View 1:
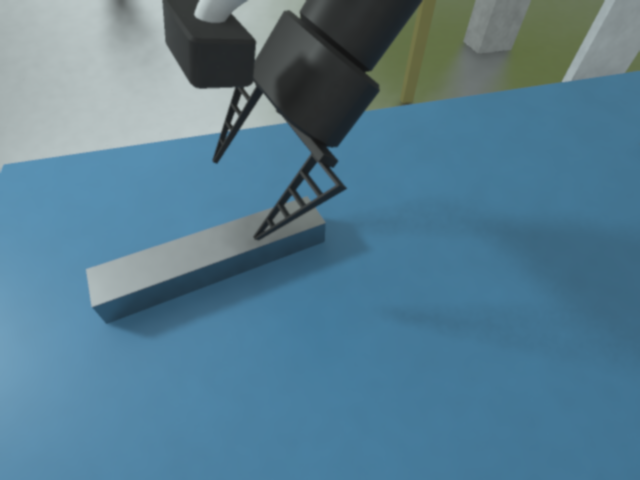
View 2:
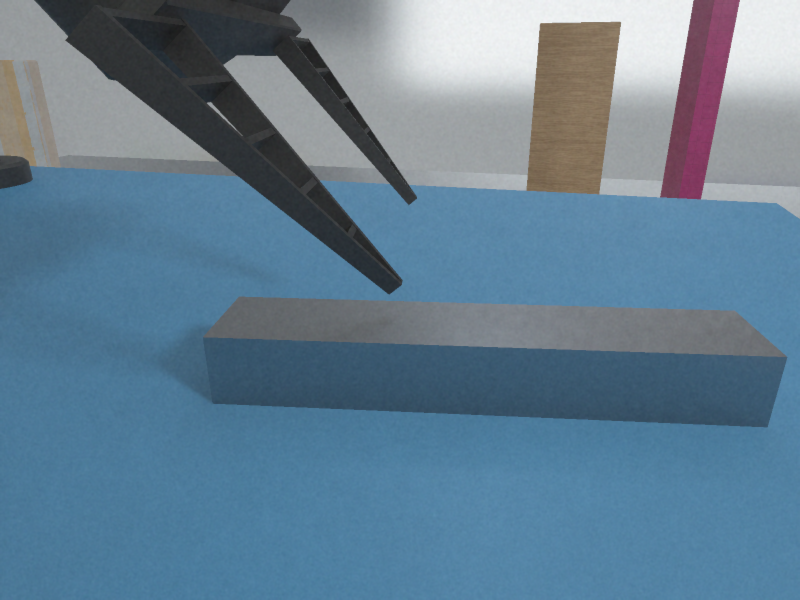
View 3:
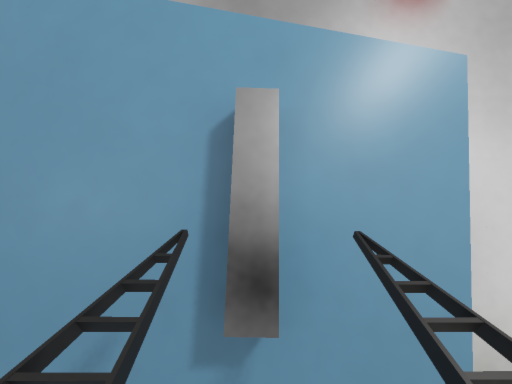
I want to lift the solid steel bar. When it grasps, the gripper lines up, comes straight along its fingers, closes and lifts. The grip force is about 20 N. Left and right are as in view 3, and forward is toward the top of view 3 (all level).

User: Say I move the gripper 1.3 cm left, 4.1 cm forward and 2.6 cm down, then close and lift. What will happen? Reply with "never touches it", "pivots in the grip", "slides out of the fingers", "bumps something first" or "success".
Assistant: never touches it

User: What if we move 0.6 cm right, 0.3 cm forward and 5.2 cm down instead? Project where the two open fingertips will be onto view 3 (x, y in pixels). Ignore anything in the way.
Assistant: (217, 227) and (326, 228)
